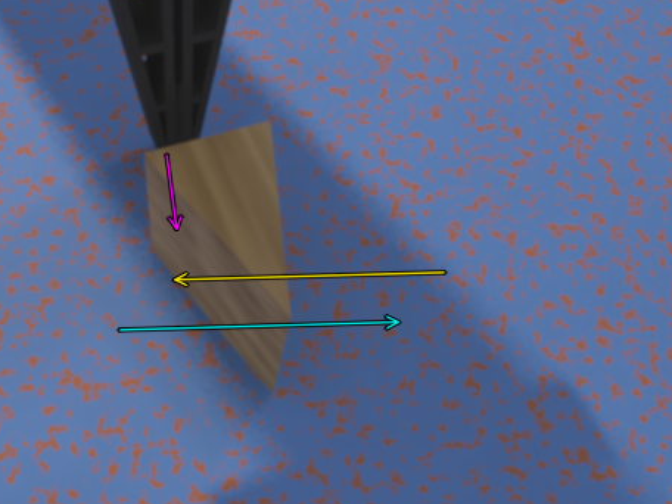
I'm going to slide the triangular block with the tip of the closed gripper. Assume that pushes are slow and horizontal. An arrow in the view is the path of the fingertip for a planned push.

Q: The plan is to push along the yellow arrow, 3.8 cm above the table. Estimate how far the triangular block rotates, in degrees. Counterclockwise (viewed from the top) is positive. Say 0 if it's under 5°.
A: -58
